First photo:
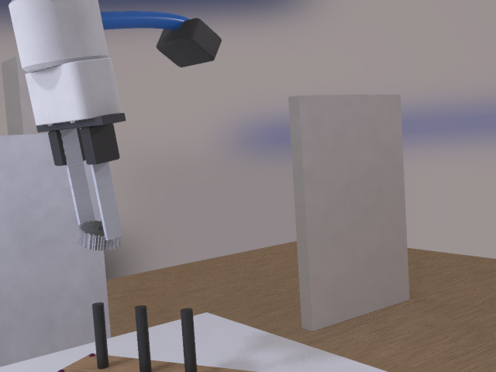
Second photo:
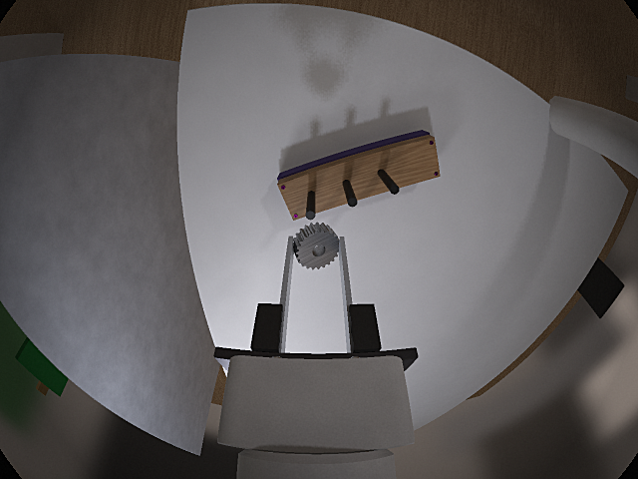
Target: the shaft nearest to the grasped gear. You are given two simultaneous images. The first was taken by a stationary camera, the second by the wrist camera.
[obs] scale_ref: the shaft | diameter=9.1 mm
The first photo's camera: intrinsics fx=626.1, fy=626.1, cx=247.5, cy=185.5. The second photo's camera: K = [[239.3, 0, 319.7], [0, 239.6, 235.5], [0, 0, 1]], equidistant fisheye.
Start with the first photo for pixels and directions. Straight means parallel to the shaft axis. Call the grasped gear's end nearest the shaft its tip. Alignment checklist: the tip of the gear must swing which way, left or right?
right
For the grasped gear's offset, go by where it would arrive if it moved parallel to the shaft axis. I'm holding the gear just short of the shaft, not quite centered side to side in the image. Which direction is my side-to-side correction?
Leftward.
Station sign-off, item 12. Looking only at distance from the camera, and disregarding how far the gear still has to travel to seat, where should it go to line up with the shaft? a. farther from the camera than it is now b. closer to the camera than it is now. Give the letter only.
a
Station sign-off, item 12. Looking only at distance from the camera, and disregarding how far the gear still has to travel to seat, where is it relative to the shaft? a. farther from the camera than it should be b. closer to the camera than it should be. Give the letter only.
b
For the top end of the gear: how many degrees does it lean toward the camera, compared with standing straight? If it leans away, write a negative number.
+15°
